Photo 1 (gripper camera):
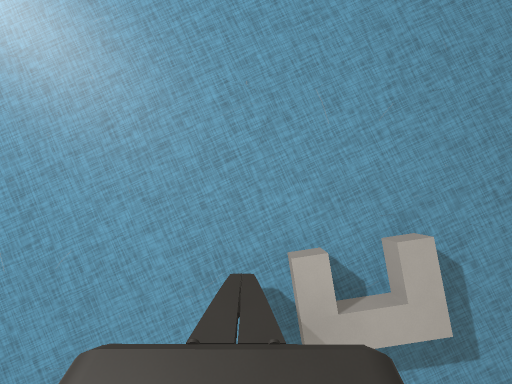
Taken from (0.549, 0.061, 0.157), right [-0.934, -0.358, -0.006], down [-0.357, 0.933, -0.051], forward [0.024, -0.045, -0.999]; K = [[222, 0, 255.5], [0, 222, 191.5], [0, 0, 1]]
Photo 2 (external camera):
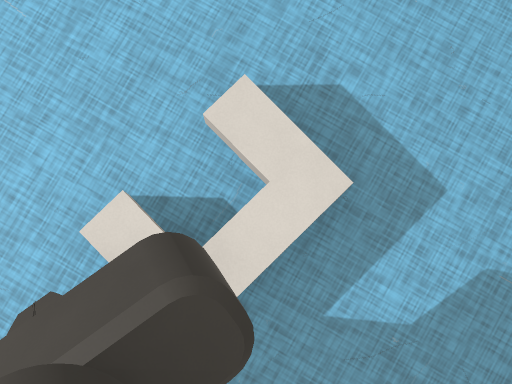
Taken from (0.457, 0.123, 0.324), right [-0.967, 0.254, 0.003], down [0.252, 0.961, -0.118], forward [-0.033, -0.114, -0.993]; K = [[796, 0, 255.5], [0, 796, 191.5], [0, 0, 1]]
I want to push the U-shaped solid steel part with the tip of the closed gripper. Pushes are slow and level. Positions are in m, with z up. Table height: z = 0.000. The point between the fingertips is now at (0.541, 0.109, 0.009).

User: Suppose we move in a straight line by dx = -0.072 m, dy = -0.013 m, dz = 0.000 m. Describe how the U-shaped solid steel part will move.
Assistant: It slides along with almost no turn.

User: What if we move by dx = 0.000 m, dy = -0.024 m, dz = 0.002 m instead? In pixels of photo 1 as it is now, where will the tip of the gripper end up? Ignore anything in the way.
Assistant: (255, 242)
